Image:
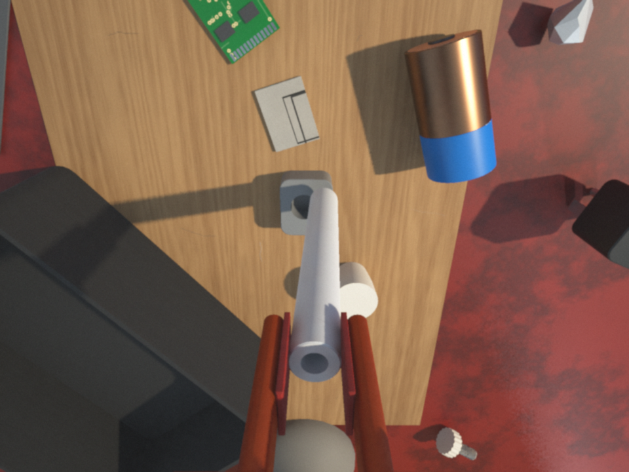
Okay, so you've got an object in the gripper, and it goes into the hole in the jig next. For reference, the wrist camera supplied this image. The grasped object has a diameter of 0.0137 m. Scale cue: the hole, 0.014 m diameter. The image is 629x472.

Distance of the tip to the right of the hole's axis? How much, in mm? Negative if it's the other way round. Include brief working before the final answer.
Tip at (323,200), hole at (303,207)
Gap along the axis ≈ 10.1 mm
Pushed straight in, it lands at (323,193)
Its miss has a component of 19.6 px to the right
Scale that way ≈ 1.92 px/mm
Offset = 19.6 / 1.92 = 10.2 mm
Final answer: +10.2
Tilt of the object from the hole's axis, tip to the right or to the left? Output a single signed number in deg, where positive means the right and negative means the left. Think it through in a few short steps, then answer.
Tip at (323,200)
50 mm back along its center line: (321,248)
If it were straight, that would be at (327,248)
The difference has a component of 6.5 px to the left
At about 2.6 px/mm, that's 6.5 / 2.6 = 2.5 mm
Its back end leans asin(2.5 / 50) = 3° that way, so its tip points to the right
Final answer: +3
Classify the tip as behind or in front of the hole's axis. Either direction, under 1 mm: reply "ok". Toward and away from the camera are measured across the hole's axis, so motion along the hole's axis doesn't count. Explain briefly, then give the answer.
Tip at (323,200), hole at (303,207)
Gap along the axis ≈ 10.1 mm
Pushed straight in, it lands at (323,193)
Its miss has a component of 13.4 px toward the viewer
Scale that way ≈ 1.79 px/mm
Offset = 13.4 / 1.79 = 7.5 mm
Final answer: in front
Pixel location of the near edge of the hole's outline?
(303,194)
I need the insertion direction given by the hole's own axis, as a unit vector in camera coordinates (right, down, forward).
[-0.01, -0.44, 0.90]
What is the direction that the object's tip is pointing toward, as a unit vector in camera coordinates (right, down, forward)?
[0.04, -0.44, 0.89]
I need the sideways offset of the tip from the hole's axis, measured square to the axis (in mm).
12.7
